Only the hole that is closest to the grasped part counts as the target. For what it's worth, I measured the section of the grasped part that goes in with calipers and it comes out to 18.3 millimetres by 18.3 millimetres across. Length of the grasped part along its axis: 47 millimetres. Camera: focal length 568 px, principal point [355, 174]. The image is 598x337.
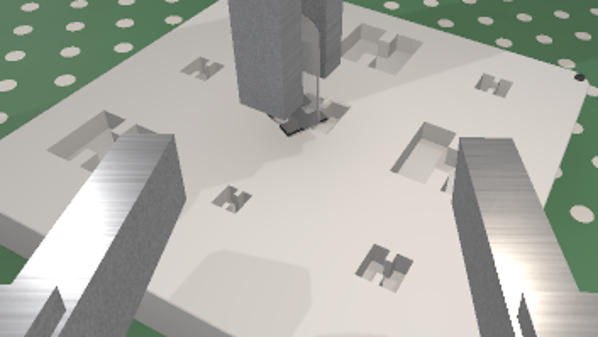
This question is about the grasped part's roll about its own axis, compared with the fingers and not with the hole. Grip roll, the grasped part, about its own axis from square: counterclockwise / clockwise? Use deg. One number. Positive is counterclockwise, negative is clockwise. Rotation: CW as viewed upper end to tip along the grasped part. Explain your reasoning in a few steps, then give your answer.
Across its tip, its midline runs from [287, 130] to [304, 123]
Square in the fingers, that would run from [290, 132] to [301, 121]
So it's rolled about 27° clockwise
Final answer: -27
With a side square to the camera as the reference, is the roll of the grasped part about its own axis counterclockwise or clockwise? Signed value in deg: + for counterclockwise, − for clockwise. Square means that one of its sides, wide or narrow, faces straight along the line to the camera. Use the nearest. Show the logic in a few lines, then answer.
Across its tip, its midline runs from [287, 130] to [304, 123]
Square to the camera, that would run from [286, 127] to [306, 126]
So it's rolled about 30° counterclockwise
Final answer: 30
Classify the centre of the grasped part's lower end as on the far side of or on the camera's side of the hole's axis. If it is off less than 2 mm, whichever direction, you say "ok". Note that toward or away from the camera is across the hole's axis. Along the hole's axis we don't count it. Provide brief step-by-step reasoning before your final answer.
Tip at [296, 126], hole at [316, 111]
Gap along the axis ≈ 2.4 mm
Pushed straight in, it lands at [296, 131]
Its miss has a component of 20.5 px towards the camera
Scale that way ≈ 1.5 px/mm
Offset = 20.5 / 1.5 = 13.7 mm
Final answer: camera's side
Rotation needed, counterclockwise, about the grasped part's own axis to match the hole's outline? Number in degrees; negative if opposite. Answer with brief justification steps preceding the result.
Across its tip, its midline runs from [287, 130] to [304, 123]
Matched to the hole, that would run from [290, 132] to [301, 121]
So it's rolled about 27° clockwise
Final answer: 27
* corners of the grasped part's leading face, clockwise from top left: [282, 124], [299, 118], [309, 128], [292, 135]
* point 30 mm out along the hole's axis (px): [317, 49]
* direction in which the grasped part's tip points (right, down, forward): [-0.05, 0.70, 0.71]
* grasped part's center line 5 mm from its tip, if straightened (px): [296, 117]
